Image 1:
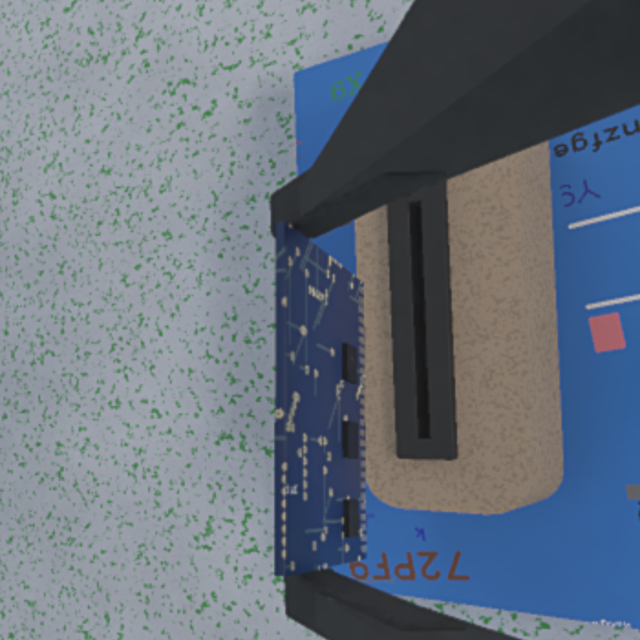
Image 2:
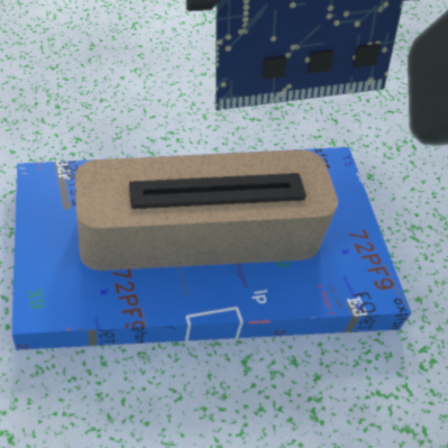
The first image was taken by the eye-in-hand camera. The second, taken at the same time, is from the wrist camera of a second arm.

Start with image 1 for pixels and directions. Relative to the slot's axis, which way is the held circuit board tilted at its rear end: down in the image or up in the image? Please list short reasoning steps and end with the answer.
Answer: Leading end at x=360, y=418
30 mm back along its center line: x=315, y=405
If it were straight, that would be at x=288, y=422
The difference has a component of 19.5 px up in the image
At about 5.88 px/mm, that's 19.5 / 5.88 = 3.3 mm
Its rear end leans asin(3.3 / 30) = 6° that way, so its leading end points down in the image
Answer: Up
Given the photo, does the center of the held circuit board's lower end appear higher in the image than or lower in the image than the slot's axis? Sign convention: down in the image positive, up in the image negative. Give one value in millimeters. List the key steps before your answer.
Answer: Leading end at x=360, y=418, slot at x=418, y=319
Gap along the axis ≈ 39.5 mm
Pushed straight in, it lands at x=432, y=414
Its miss has a component of 94.4 px down in the image
Scale that way ≈ 4.38 px/mm
Offset = 94.4 / 4.38 = 21.6 mm
Answer: 21.6
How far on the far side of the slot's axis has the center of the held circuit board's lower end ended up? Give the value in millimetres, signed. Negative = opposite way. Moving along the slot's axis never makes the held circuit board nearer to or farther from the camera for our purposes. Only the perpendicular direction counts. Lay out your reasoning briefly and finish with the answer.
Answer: Image 1: leading end at x=360, y=418, slot at x=418, y=319
Image 2: leading end at x=298, y=98, slot at x=216, y=188
Let g be the gap along the axis, d the offset away from image 1's camera, and s the offset downward in image 1
s ≈ 21.6 mm
In image 1 it looks 5.4 mm out along the axis: 0.32 g + 0.94 d - 0.14 s = 5.4
In image 2 it looks 32.7 mm out along the axis: 0.67 g - 0.73 d + 0.13 s = 32.7
Solving: g = 39.7 mm, d = -4.5 mm
Answer: -4.5
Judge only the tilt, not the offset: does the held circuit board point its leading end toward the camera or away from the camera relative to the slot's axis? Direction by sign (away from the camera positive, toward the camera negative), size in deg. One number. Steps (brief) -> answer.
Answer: If it were straight, the held circuit board would be seen about 22° from end-on
It's seen about 14° from end-on
Its rear end leans 22 - 14 = 8° toward the camera, so its leading end points away from the camera
Answer: 8
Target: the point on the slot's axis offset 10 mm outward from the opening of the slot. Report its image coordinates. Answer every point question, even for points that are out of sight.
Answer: x=402, y=316
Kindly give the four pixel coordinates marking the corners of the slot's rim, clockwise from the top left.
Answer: x=408, y=202, x=420, y=200, x=429, y=438, x=417, y=438
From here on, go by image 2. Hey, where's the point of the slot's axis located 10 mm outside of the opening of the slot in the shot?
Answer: x=220, y=169
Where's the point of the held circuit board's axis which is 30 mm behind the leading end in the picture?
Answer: x=308, y=10
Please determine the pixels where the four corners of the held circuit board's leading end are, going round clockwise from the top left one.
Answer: x=217, y=107, x=380, y=87, x=382, y=89, x=218, y=110
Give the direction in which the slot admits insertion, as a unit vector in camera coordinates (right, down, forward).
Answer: [0.02, 0.58, 0.82]
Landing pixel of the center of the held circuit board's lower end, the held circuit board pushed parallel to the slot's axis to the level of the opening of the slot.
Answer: x=274, y=181
